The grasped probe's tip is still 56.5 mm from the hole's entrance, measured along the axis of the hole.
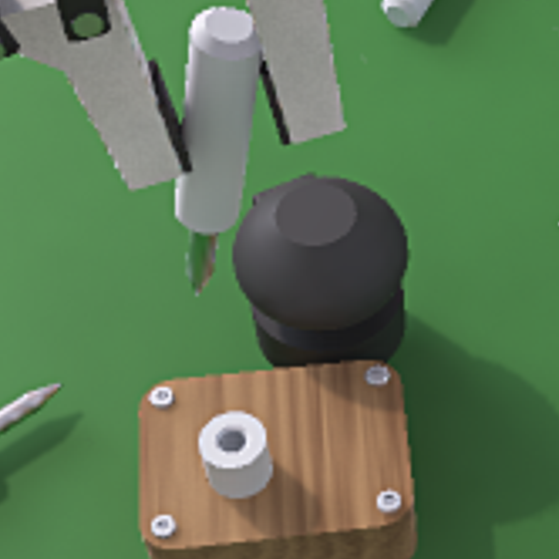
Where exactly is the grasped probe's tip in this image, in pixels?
(197, 293)
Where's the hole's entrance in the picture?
(232, 439)
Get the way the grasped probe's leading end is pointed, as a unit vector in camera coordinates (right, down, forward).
[-0.24, 0.57, 0.79]
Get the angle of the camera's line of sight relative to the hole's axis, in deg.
34
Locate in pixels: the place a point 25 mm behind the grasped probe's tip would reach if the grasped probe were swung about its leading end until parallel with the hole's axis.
(177, 209)
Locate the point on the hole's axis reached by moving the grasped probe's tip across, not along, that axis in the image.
(195, 282)
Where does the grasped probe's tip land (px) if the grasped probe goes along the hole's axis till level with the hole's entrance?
(234, 450)
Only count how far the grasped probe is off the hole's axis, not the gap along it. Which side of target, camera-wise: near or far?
Near.
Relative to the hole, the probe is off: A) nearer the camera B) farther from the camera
A
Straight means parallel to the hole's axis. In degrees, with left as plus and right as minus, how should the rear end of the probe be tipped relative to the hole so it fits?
+11°
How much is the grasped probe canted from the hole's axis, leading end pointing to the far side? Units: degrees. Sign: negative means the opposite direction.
4
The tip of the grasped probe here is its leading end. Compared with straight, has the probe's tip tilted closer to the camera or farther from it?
Farther from the camera.
